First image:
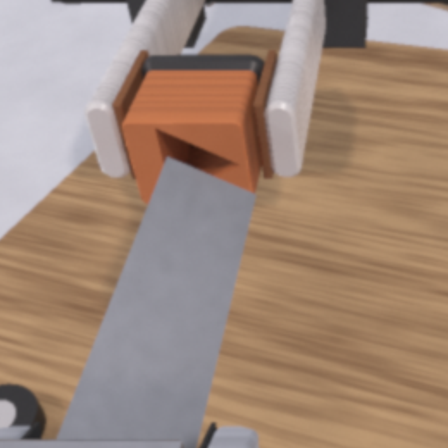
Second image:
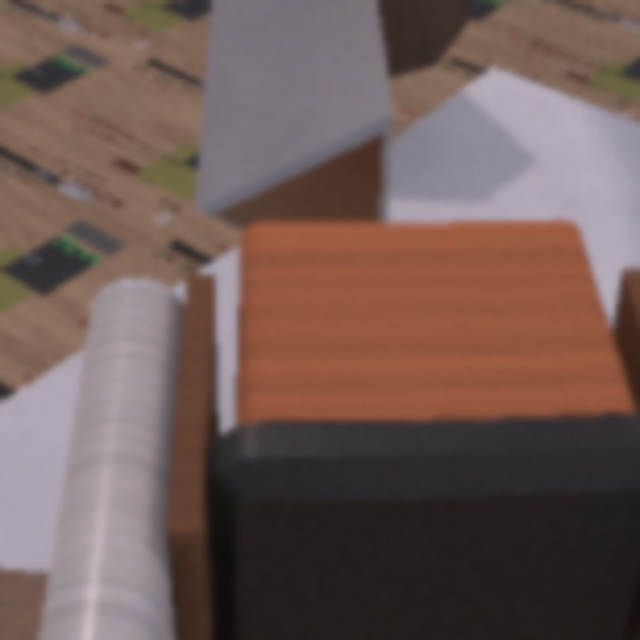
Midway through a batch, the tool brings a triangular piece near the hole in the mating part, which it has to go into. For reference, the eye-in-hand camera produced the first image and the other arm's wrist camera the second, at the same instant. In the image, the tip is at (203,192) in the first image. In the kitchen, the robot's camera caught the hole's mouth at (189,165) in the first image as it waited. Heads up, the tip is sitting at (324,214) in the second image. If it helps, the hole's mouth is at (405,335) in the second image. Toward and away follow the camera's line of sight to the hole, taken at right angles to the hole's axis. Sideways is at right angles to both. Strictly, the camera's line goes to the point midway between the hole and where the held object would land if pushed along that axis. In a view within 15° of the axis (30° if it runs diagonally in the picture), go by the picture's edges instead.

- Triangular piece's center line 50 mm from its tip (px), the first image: (138,396)
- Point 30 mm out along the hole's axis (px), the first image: (155,262)
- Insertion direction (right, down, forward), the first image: [0.00, -0.64, 0.77]
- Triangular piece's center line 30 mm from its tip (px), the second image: (314,40)
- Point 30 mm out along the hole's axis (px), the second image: (379,126)
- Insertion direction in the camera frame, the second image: [0.00, 0.42, -0.91]
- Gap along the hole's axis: 12.4 mm
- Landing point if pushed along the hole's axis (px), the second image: (329,310)
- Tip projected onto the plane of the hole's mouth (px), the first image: (215,155)
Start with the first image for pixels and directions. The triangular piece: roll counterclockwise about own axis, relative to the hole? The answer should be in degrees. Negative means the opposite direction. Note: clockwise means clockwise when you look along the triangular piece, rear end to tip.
0
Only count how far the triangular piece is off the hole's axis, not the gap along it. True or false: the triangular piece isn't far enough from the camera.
True
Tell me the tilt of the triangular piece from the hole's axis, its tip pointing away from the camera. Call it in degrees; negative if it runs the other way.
0
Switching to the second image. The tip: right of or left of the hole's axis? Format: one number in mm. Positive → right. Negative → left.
-5.4
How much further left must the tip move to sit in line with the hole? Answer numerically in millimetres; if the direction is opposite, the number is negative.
-5.4
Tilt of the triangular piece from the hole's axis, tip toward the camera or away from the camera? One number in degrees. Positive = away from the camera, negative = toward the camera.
0
